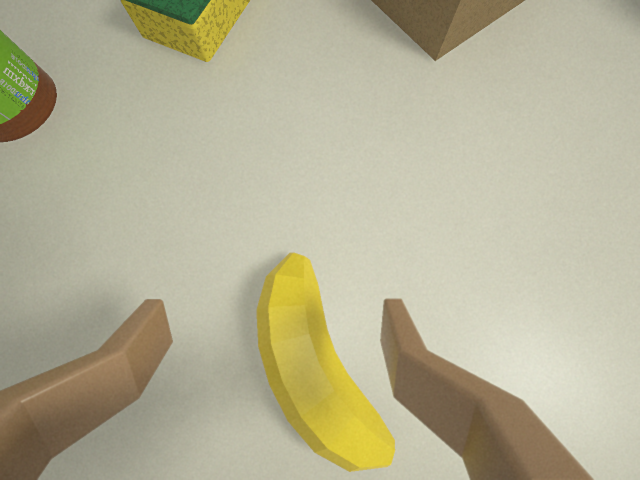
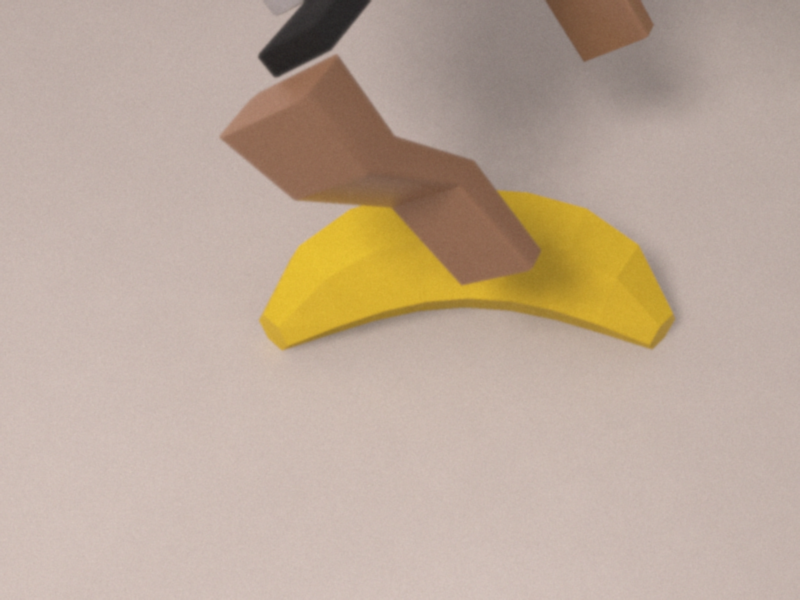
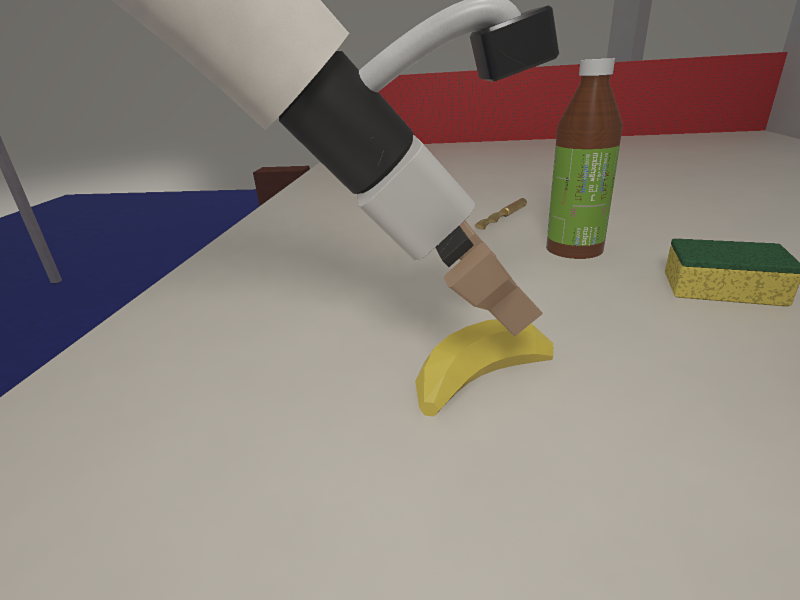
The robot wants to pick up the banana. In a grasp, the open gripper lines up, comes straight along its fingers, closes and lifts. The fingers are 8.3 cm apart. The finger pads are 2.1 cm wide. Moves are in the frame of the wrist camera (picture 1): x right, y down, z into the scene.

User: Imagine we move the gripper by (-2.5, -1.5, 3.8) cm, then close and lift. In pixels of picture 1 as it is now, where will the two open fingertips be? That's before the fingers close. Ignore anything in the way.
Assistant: (154, 273) and (318, 272)

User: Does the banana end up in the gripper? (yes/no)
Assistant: no

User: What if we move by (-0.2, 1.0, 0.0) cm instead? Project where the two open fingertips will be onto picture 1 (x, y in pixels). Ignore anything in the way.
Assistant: (164, 347) and (377, 346)

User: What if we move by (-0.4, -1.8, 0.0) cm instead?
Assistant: (156, 275) and (370, 274)

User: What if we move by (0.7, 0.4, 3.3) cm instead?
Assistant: (212, 312) and (382, 312)
